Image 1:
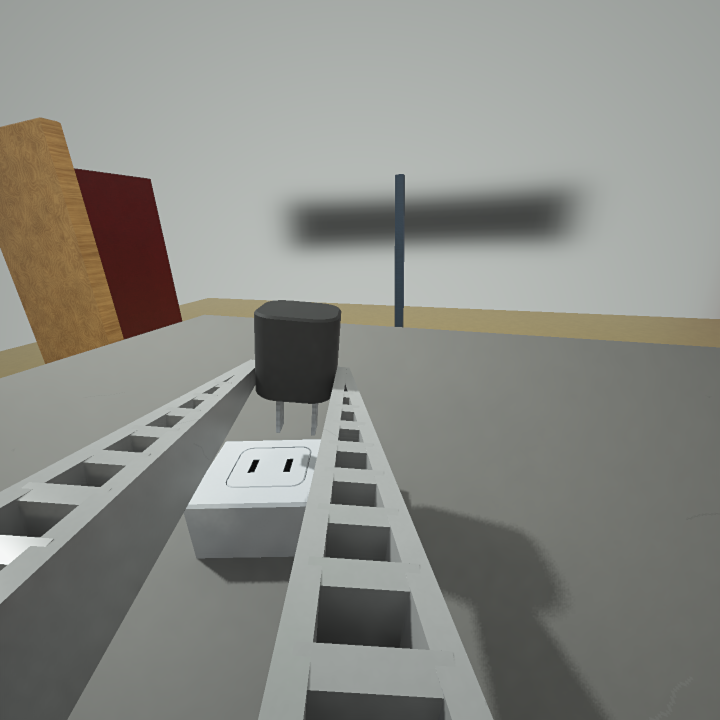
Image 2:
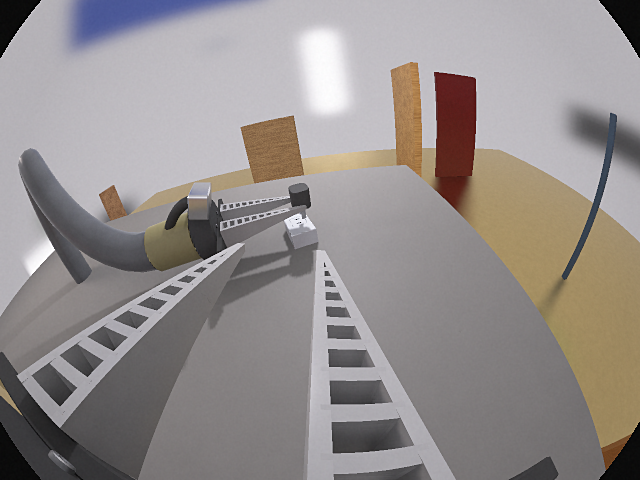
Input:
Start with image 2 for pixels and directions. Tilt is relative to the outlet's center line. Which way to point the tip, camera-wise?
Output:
Toward the camera.
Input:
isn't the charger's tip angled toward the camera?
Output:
no
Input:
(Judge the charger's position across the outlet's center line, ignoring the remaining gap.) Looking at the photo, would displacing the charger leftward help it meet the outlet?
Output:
Yes
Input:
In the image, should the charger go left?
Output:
Yes
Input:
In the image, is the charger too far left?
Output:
No
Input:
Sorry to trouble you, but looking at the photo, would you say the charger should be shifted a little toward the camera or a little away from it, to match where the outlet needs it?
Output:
away
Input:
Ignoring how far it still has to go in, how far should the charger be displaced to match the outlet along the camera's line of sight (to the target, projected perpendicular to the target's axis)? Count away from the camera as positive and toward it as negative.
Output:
+8 mm
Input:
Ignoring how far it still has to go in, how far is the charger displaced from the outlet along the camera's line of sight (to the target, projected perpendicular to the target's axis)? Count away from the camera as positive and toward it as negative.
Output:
-8 mm
